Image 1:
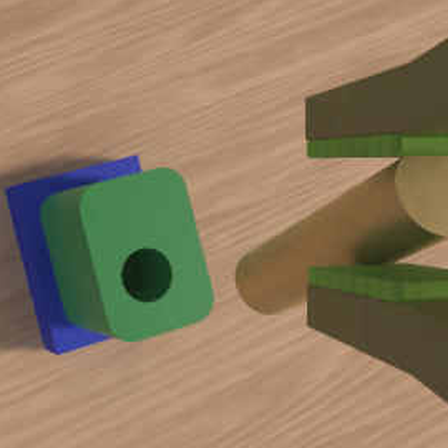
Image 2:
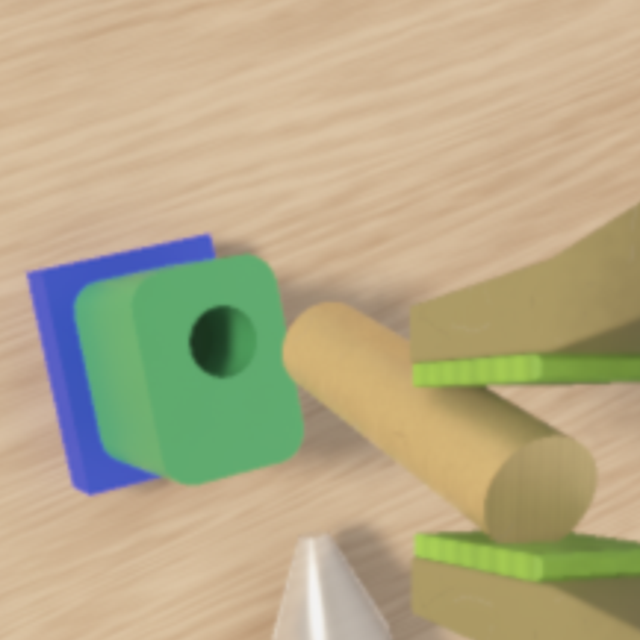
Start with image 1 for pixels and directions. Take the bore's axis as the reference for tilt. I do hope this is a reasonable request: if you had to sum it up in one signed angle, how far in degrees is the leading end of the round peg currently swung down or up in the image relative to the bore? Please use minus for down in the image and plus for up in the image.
-17°

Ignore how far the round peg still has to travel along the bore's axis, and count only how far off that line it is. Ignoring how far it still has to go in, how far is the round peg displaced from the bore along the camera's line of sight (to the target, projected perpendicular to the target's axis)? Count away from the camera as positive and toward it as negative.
+4.5 mm
